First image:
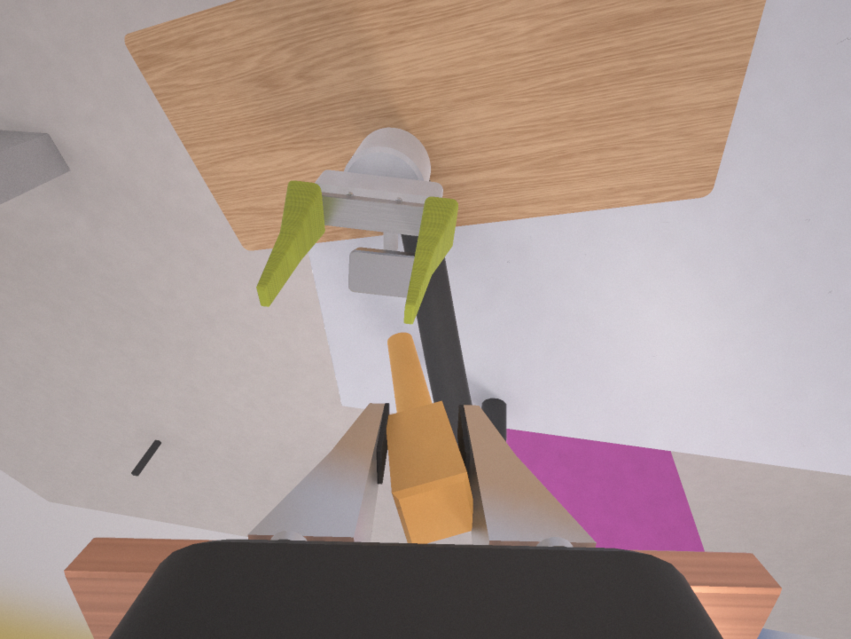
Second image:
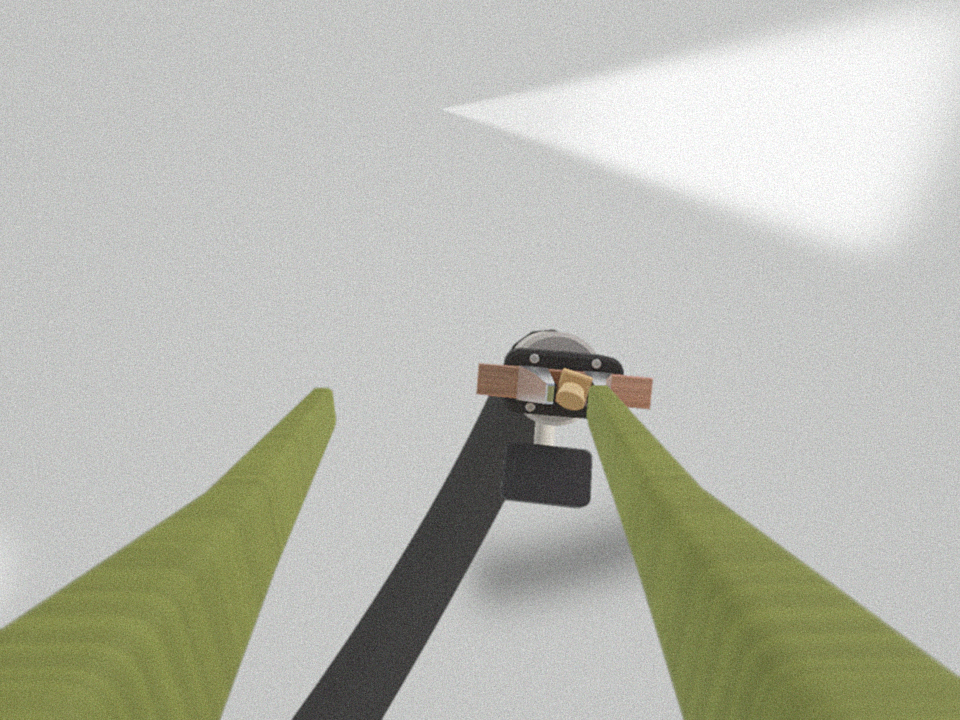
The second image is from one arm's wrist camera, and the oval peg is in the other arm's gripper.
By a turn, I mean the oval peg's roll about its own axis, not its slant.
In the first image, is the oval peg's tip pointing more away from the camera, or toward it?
away
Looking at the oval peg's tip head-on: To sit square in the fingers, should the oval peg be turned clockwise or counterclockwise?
counterclockwise
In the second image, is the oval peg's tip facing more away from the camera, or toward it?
toward
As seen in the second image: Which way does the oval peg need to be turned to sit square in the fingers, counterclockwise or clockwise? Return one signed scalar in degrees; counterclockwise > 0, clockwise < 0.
13.3
